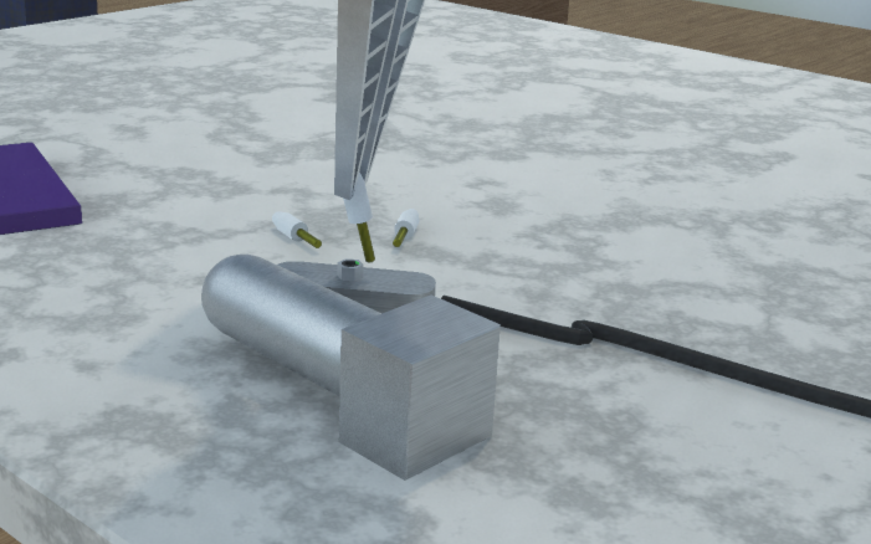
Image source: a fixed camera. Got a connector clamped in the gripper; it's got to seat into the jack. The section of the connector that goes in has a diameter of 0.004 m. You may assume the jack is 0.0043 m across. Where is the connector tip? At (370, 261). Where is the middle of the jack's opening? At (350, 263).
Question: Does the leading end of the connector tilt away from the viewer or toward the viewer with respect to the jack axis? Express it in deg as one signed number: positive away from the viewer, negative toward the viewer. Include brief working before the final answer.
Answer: Leading end at (370, 261)
20 mm back along its center line: (359, 214)
If it were straight, that would be at (372, 213)
The difference has a component of 0.2 px away from the viewer
At about 0.91 px/mm, that's 0.2 / 0.91 = 0.2 mm
Its upper end leans asin(0.2 / 20) = 1° that way, so its leading end points toward the viewer
=> -1
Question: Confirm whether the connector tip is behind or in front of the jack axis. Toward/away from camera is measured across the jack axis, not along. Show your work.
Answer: Leading end at (370, 261), jack at (350, 263)
Gap along the axis ≈ 2.2 mm
Pushed straight in, it lands at (370, 266)
Its miss has a component of 2.7 px toward the viewer
Scale that way ≈ 0.99 px/mm
Offset = 2.7 / 0.99 = 2.7 mm
=> in front
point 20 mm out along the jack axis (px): (351, 215)
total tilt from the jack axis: 14°
